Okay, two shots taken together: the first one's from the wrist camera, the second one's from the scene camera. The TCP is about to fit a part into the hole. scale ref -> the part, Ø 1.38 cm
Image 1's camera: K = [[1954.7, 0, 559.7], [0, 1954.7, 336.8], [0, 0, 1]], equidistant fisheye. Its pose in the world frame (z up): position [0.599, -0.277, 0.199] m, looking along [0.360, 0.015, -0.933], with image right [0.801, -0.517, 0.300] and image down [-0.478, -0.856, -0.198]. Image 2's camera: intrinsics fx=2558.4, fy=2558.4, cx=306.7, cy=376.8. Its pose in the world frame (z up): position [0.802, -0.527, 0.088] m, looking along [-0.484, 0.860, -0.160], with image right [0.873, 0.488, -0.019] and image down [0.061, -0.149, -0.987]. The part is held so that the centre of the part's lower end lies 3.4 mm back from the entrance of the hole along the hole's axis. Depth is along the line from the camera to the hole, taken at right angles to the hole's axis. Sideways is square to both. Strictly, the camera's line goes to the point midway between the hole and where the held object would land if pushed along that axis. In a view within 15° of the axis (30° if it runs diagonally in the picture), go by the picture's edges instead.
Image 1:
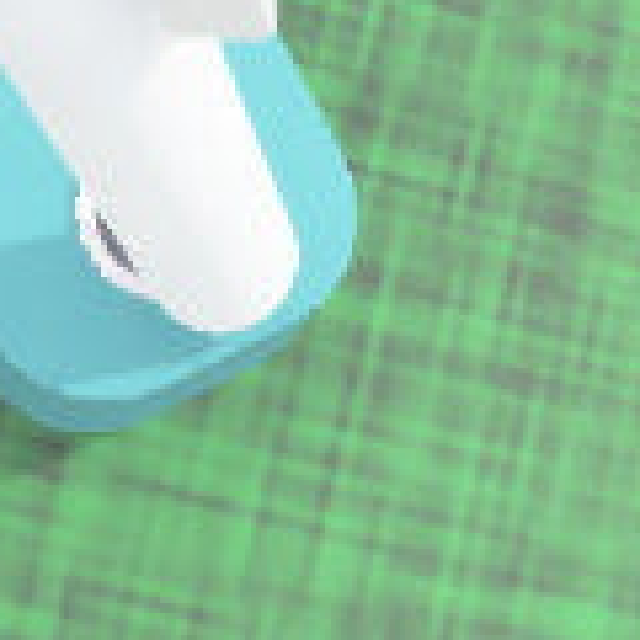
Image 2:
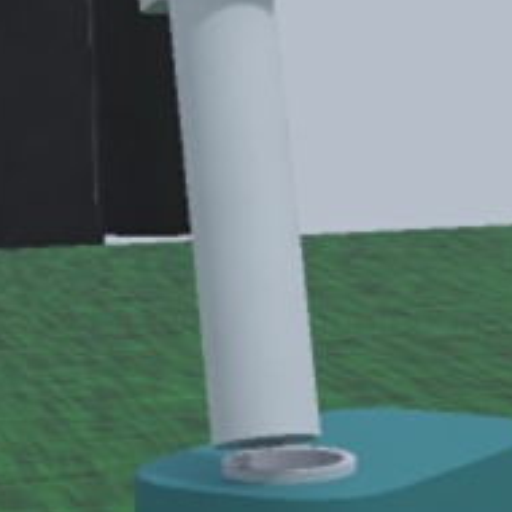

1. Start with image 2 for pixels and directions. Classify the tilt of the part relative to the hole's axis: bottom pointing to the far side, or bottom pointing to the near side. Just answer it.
near side
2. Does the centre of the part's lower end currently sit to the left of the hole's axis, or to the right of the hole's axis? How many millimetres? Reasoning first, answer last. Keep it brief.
Bottom at (266, 442), hole at (288, 458)
Gap along the axis ≈ 3.4 mm
Pushed straight in, it lands at (267, 469)
Its miss has a component of 21.4 px left
Scale that way ≈ 7.8 px/mm
Offset = 21.4 / 7.8 = 2.7 mm
So: left, 2.7 mm
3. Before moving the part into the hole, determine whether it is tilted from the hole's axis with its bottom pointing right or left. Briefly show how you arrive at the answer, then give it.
Bottom at (266, 442)
50 mm back along its center line: (228, 60)
If it were straight, that would be at (257, 44)
The difference has a component of 31.3 px left
At about 7.9 px/mm, that's 31.3 / 7.9 = 4.0 mm
Its upper end leans asin(4.0 / 50) = 5° that way, so its bottom points right
So: right
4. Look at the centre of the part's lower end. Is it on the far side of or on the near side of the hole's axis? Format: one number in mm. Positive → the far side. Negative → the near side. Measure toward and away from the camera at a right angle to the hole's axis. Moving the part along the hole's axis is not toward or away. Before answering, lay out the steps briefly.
Image 2: bottom at (266, 442), hole at (288, 458)
Image 1: bottom at (221, 259), hole at (170, 207)
Let g be the gap along the axis, d the offset away from image 2's camera, and s the offset to the right in image 2
s ≈ -2.7 mm
In image 2 it looks 2.1 mm out along the axis: 0.98 g + 0.19 d = 2.1
In image 1 it looks 6.0 mm across the axis (right is positive): -0.99 d + 0.13 s = 6.0
Solving: g = 3.4 mm, d = -6.4 mm
So: -6.4
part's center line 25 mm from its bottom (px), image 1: (169, 160)
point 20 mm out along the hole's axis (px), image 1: (197, 144)
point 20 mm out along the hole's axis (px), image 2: (285, 305)
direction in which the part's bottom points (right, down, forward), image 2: [0.10, 0.98, -0.14]
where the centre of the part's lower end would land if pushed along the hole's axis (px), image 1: (216, 267)
